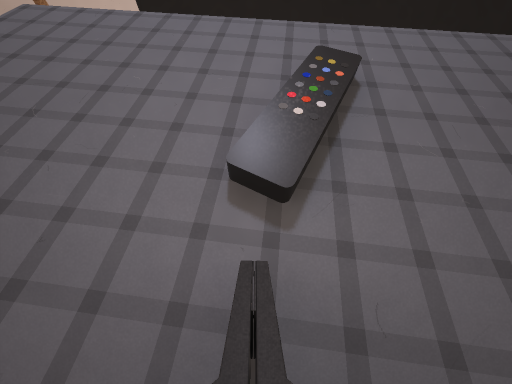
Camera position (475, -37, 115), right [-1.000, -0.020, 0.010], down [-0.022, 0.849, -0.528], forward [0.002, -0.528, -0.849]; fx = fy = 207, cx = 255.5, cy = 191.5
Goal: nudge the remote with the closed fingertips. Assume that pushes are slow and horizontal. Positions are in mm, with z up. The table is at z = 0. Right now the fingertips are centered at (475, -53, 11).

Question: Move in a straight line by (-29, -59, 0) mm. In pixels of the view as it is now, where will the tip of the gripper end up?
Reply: (303, 178)

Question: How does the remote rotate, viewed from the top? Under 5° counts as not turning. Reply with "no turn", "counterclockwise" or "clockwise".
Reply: no turn
